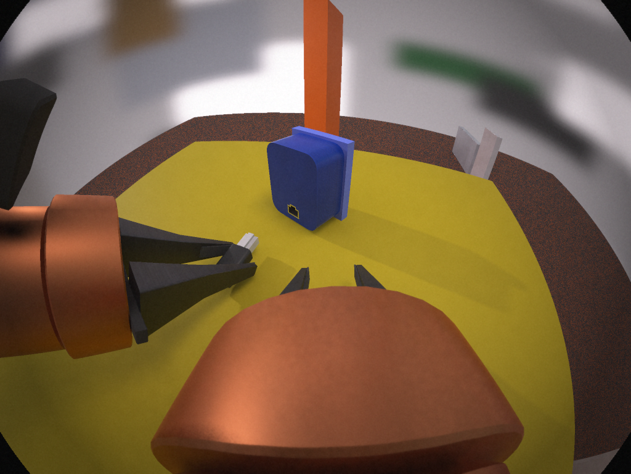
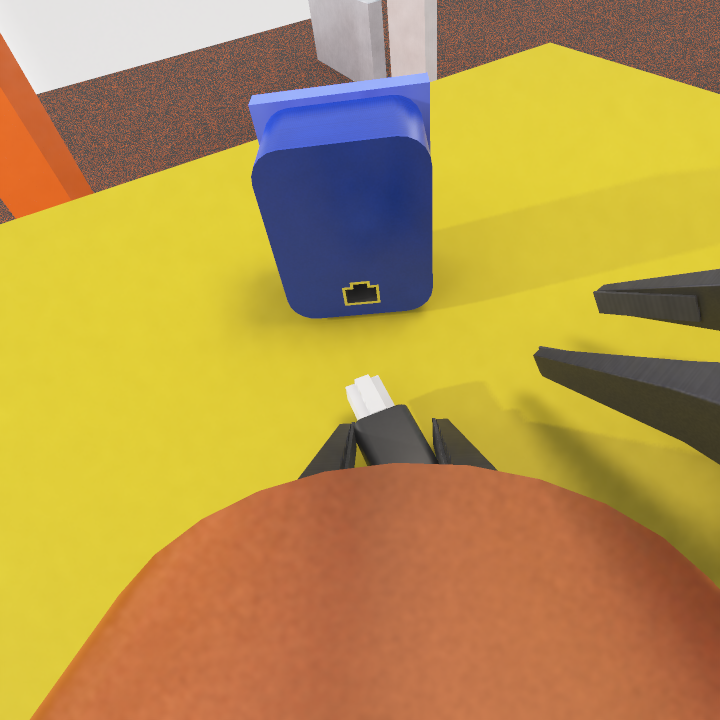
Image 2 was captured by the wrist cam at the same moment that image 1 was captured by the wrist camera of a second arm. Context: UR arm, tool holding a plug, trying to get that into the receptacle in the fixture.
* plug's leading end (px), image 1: [252, 238]
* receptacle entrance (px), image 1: [293, 211]
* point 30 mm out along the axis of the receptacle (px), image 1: [267, 228]
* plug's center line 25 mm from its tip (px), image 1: [235, 260]
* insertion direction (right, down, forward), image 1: [0.68, -0.50, 0.54]
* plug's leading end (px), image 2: [362, 386]
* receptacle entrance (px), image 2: [361, 295]
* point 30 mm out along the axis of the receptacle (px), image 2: [361, 351]
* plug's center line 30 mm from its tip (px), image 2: [400, 460]
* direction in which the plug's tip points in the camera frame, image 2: [-0.37, -0.69, 0.63]
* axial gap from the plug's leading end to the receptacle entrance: 45.2 mm
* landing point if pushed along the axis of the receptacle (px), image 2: [361, 296]
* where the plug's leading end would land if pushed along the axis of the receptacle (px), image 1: [293, 212]

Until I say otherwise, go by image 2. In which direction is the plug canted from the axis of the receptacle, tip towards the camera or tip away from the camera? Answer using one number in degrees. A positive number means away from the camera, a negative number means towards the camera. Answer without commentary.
1

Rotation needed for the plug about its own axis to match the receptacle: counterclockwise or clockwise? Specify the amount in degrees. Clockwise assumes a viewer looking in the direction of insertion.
counterclockwise, 2 degrees

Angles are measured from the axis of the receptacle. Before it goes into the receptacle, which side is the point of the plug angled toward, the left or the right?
It's angled toward the left.

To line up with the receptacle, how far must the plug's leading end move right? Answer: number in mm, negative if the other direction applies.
-0.1

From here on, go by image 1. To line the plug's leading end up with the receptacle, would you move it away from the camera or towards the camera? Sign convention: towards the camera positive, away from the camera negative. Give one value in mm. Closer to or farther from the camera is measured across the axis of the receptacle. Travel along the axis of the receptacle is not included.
0.5

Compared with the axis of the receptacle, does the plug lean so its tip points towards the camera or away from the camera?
away

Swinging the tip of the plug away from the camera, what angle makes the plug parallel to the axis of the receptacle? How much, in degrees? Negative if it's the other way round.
-14
